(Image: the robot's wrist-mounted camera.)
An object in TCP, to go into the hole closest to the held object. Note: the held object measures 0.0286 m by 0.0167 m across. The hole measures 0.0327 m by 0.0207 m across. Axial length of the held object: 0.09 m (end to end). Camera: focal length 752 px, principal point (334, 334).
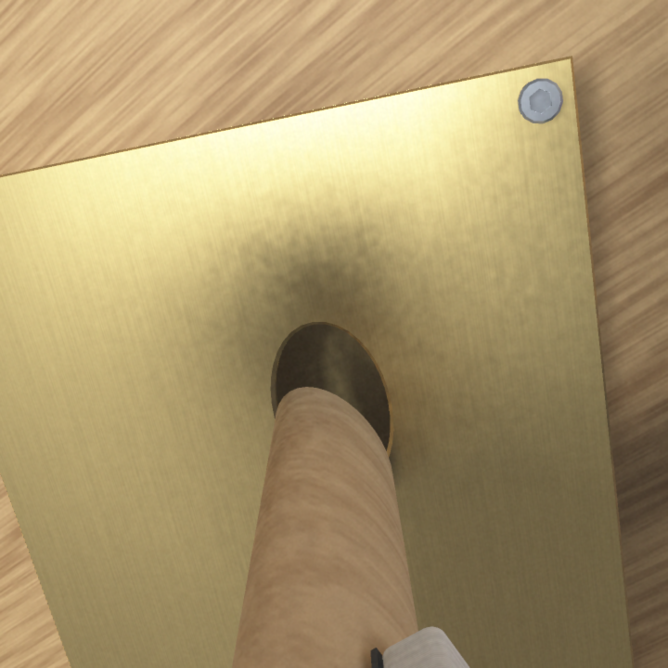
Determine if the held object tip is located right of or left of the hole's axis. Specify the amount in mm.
right, 3.2 mm
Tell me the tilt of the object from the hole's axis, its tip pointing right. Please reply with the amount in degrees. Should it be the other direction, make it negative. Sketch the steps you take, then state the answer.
Tip at (335, 454)
30 mm back along its center line: (336, 551)
If it were straight, that would be at (302, 553)
The difference has a component of 31.2 px right
At about 7.16 px/mm, that's 31.2 / 7.16 = 4.4 mm
Its rear end leans asin(4.4 / 30) = 8° that way, so its tip points left
Answer: -8
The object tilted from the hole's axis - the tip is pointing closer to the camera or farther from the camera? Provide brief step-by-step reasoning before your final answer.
Tip at (335, 454)
30 mm back along its center line: (336, 551)
If it were straight, that would be at (302, 553)
The difference has a component of 12.4 px closer to the camera
At about 5.98 px/mm, that's 12.4 / 5.98 = 2.1 mm
Its rear end leans asin(2.1 / 30) = 4° that way, so its tip points farther from the camera
Answer: farther
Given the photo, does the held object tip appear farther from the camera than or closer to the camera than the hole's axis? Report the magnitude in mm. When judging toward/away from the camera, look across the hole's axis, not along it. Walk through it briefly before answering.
Tip at (335, 454), hole at (331, 410)
Gap along the axis ≈ 5.2 mm
Pushed straight in, it lands at (339, 441)
Its miss has a component of 26.5 px farther from the camera
Scale that way ≈ 4.9 px/mm
Offset = 26.5 / 4.9 = 5.4 mm
Answer: farther, 5.4 mm
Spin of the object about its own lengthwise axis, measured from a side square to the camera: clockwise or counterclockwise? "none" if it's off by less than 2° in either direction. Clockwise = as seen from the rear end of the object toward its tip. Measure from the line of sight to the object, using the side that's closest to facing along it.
counterclockwise
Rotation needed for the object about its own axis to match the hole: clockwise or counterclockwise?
clockwise
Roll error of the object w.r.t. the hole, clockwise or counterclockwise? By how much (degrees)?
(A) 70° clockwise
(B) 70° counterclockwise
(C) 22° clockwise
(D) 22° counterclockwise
D
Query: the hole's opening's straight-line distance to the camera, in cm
13.7 cm
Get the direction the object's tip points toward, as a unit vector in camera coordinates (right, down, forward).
[0.00, -0.30, 0.95]
